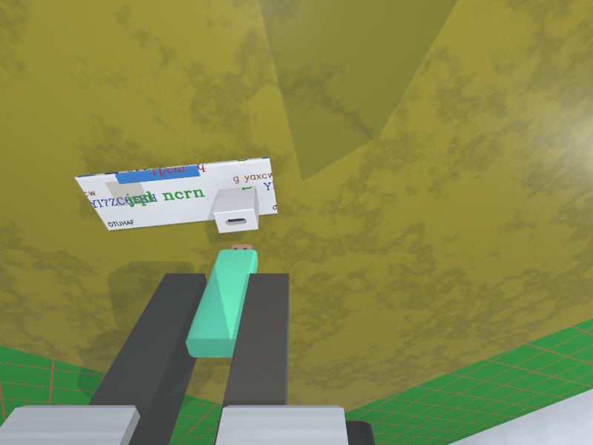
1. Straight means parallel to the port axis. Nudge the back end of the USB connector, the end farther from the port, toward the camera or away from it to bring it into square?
Away from it
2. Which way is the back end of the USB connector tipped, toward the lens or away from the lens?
Toward the lens
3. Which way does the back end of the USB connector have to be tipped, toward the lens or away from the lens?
Away from the lens
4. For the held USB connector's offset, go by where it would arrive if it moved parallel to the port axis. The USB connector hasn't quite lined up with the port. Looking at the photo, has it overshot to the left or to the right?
It has overshot to the right.
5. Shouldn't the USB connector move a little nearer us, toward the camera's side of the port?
Yes
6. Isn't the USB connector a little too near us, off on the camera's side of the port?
No
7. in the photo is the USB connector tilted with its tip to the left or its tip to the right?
right
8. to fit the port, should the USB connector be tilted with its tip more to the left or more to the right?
left
